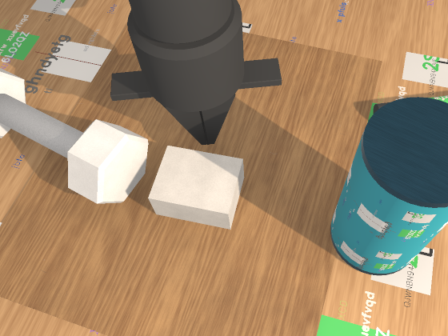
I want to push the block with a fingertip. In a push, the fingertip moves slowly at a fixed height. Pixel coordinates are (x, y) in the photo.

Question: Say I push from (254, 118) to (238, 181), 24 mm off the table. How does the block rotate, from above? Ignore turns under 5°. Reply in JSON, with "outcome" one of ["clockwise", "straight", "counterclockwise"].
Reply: {"outcome": "clockwise"}

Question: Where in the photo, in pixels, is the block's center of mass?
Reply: (198, 187)
